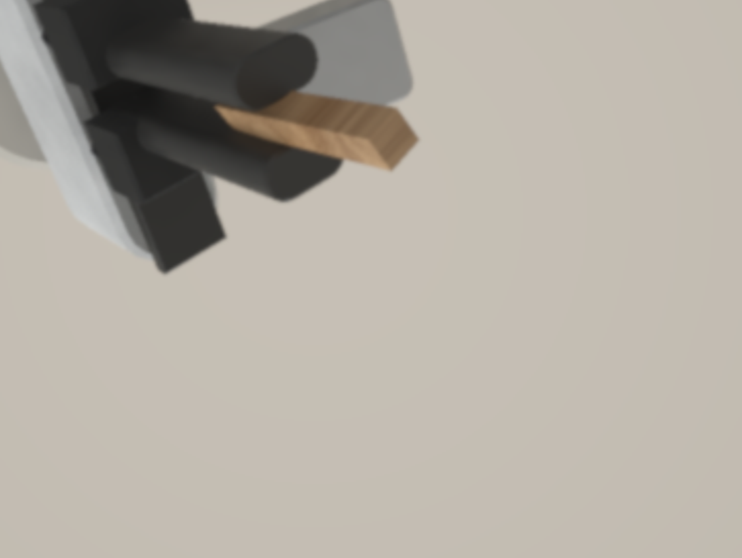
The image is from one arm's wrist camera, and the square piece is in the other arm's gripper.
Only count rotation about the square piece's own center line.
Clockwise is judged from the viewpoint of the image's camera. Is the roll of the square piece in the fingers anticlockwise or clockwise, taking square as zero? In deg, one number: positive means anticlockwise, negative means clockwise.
19.2
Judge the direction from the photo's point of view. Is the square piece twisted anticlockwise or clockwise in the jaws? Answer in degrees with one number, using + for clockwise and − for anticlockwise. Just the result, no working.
-19.2
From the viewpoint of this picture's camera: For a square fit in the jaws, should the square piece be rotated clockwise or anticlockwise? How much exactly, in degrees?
19.2° clockwise
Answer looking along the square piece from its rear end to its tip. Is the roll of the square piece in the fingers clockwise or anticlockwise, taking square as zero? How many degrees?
19.2° clockwise
